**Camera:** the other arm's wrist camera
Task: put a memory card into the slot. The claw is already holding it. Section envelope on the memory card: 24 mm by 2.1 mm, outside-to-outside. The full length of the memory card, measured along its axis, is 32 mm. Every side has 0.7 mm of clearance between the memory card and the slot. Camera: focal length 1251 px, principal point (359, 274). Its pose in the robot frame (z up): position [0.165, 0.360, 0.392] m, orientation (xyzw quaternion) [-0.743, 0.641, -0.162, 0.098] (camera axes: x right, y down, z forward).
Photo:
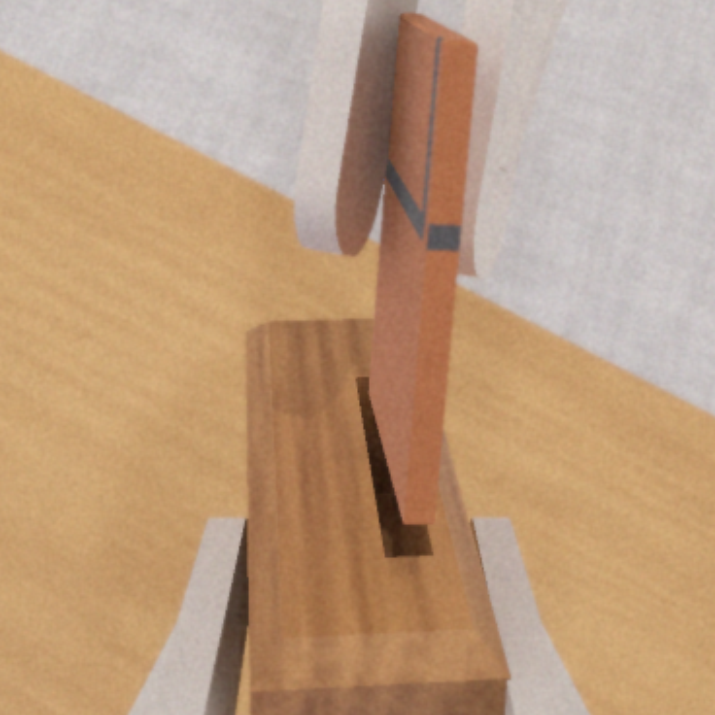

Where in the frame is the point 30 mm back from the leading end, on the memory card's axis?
(429, 54)
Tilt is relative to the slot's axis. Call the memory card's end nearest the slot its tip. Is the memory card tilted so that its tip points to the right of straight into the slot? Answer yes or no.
no
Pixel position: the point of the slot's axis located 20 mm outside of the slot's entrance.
(397, 230)
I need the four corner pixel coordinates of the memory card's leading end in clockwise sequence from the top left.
(368, 394), (392, 395), (434, 526), (403, 525)
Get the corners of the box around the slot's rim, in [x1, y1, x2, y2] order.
[355, 376, 433, 557]
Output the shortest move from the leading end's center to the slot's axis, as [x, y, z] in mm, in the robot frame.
[3.8, 0.4, -3.6]
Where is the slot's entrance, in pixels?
(390, 456)
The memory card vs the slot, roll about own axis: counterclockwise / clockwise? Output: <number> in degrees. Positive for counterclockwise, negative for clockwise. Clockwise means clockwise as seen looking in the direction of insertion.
0
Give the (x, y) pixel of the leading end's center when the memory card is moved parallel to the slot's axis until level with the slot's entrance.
(395, 495)
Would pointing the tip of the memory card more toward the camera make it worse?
Yes
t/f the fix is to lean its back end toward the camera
true
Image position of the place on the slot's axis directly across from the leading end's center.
(391, 415)
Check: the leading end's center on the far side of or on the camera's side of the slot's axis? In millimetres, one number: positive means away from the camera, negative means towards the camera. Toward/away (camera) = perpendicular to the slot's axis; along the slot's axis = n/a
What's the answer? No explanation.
-5.3
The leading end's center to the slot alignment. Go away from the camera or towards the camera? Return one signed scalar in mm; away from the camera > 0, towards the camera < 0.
+5.3
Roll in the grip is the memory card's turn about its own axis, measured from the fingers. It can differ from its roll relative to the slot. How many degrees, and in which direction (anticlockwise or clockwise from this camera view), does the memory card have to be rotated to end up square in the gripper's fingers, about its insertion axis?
25°, clockwise
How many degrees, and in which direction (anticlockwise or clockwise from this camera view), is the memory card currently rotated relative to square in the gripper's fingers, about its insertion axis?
25°, anticlockwise
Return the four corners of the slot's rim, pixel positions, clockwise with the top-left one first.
(355, 377), (394, 376), (433, 555), (384, 557)
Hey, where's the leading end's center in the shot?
(397, 452)
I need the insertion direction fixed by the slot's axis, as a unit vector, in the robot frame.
[-0.67, -0.15, -0.72]
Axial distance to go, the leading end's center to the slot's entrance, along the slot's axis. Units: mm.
3.9 mm
